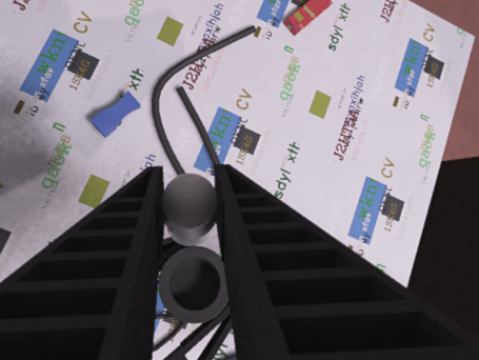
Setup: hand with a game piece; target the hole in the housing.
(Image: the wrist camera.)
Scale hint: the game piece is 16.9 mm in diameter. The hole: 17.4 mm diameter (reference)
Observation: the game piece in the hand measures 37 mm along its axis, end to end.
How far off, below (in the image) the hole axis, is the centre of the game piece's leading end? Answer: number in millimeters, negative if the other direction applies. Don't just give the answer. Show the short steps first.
Leading end at (190, 221), hole at (195, 283)
Gap along the axis ≈ 6.4 mm
Pushed straight in, it lands at (190, 224)
Its miss has a component of 59.0 px up in the image
Scale that way ≈ 2.95 px/mm
Offset = 59.0 / 2.95 = 20.0 mm
Answer: -20.0
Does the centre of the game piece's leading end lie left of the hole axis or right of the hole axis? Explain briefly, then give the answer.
Leading end at (190, 221), hole at (195, 283)
Gap along the axis ≈ 6.4 mm
Pushed straight in, it lands at (190, 224)
Its miss has a component of 5.4 px left
Scale that way ≈ 2.86 px/mm
Offset = 5.4 / 2.86 = 1.9 mm
Answer: Left
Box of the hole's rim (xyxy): [169, 256, 220, 311]
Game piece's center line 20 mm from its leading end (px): (190, 208)
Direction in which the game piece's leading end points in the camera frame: [-0.03, 0.37, 0.93]
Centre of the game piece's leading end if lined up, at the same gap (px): (195, 282)
